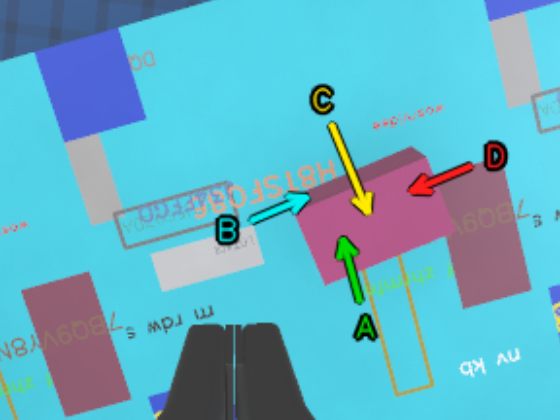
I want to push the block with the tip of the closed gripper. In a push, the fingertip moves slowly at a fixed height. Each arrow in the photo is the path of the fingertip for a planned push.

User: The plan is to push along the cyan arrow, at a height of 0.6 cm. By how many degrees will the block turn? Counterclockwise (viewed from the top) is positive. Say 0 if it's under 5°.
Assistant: -16
